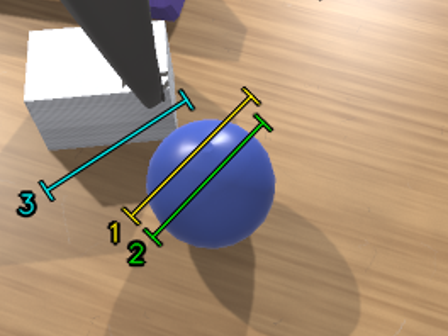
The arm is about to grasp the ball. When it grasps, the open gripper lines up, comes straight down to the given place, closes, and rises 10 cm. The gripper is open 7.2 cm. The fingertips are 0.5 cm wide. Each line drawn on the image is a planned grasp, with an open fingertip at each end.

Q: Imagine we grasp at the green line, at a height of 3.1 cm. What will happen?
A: It's held firmly, and lifts cleanly.
